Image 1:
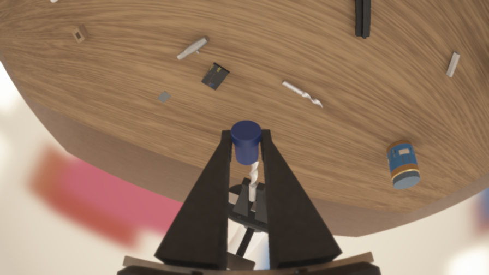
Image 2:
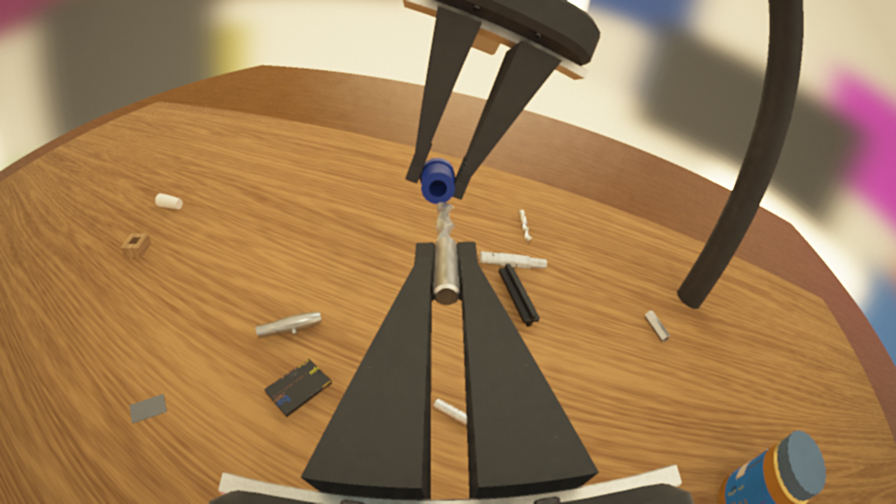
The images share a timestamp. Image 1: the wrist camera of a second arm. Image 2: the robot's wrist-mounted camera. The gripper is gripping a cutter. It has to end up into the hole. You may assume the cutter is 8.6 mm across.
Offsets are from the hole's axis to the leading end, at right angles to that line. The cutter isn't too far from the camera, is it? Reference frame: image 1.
Yes, it is.
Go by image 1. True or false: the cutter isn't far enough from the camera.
False
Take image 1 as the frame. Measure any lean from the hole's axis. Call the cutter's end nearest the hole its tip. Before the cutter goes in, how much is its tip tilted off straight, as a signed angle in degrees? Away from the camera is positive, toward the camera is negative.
-1.6°
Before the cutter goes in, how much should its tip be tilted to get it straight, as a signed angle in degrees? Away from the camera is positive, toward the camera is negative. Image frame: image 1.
+1.6°
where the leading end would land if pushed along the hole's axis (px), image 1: [253, 151]
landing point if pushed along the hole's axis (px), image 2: [444, 199]
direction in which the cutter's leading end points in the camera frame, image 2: [-0.01, -0.49, 0.87]
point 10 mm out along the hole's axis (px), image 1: [247, 163]
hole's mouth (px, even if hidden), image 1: [247, 156]
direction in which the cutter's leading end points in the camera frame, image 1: [-0.02, -0.68, -0.73]
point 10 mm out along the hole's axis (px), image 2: [438, 194]
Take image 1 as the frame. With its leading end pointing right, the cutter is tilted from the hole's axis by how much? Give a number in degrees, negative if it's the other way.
1.1
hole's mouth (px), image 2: [437, 188]
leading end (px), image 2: [445, 206]
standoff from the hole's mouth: 10.9 mm
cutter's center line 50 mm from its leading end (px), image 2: [446, 255]
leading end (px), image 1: [253, 160]
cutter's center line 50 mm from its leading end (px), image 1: [252, 188]
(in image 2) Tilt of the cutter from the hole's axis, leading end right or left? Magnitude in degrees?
right, 1.7°
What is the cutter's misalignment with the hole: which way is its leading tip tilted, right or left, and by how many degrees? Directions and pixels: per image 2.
Right, 1.7 degrees
